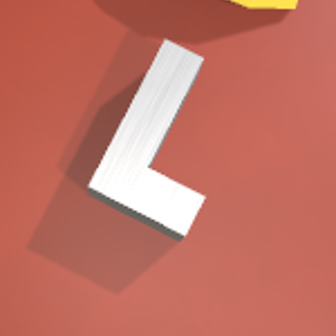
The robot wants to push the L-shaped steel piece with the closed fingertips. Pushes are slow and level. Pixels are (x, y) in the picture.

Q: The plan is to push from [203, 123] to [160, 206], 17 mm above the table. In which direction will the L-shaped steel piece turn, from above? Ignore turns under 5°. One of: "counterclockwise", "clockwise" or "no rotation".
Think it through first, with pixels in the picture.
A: In the picture, it goes mostly down.
The center of mass is at [150, 150].
The push's line passes right of the center of mass.
Pushing down, right of the center of mass, turns it clockwise.
Answer: clockwise
